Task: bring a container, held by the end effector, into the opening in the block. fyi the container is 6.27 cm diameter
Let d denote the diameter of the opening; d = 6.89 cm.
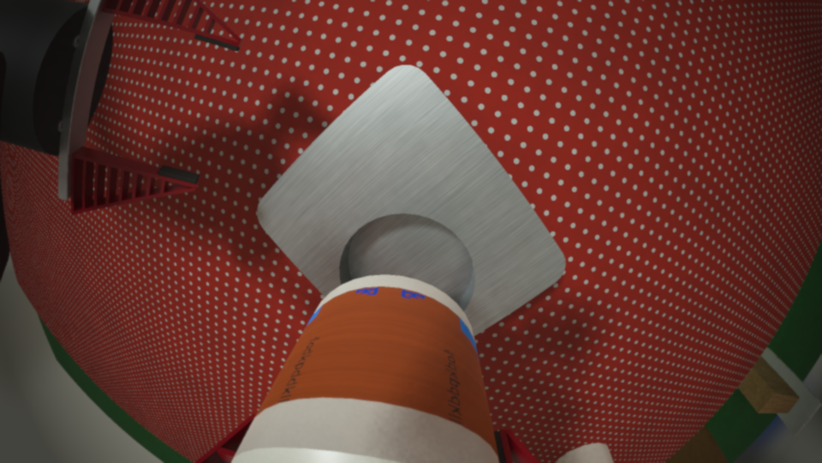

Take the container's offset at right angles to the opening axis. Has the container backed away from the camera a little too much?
Yes
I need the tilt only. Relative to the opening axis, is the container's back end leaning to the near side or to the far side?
near side
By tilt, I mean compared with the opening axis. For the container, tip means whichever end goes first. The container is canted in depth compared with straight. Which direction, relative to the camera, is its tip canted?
Away from the camera
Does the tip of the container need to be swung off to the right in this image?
Yes.
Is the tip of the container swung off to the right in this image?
No.
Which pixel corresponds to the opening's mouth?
(405, 280)
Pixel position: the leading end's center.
(391, 346)
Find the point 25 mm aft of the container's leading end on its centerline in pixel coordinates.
(383, 393)
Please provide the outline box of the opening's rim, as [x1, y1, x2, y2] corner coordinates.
[339, 213, 475, 335]
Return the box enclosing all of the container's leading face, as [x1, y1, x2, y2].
[316, 277, 468, 397]
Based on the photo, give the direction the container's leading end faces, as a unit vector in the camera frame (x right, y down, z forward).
[0.03, -0.29, 0.96]
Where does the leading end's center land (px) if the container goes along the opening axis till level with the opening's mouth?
(405, 290)
